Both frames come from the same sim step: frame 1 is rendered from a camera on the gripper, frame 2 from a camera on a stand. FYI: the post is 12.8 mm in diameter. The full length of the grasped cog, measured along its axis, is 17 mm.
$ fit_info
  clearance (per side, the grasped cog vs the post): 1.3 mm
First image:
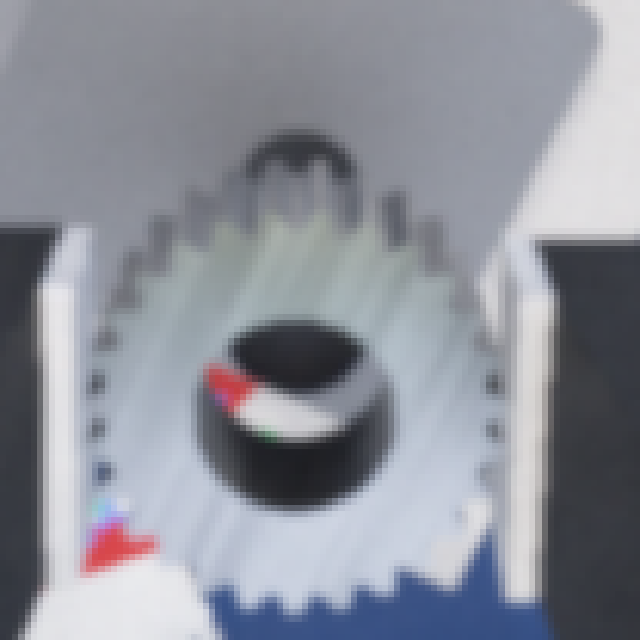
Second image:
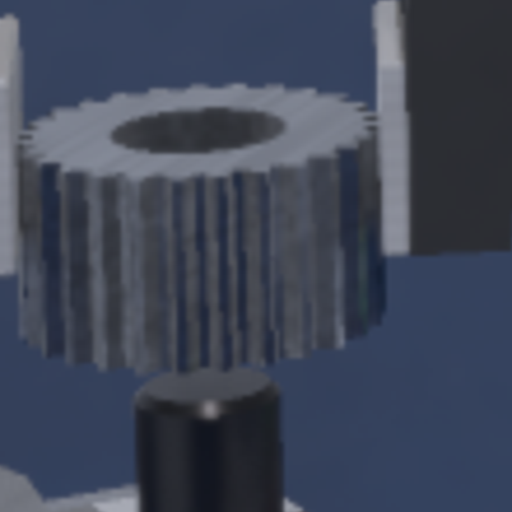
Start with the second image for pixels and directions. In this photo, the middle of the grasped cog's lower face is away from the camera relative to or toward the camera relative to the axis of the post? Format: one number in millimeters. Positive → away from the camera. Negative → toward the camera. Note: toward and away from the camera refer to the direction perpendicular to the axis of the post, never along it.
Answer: 0.0
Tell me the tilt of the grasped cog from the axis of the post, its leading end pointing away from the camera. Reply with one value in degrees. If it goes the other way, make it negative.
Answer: 0
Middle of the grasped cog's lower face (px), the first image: (296, 347)
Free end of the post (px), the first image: (297, 327)
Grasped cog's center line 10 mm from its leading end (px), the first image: (295, 386)
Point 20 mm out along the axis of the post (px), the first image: (295, 404)
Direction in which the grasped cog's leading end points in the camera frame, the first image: [0.00, -0.31, 0.95]
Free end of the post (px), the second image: (207, 383)
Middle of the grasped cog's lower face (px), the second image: (204, 320)
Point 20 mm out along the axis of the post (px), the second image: (199, 163)
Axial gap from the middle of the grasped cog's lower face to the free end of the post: 5.8 mm
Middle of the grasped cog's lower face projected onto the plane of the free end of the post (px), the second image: (207, 383)
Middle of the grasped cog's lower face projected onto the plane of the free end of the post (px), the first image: (297, 327)
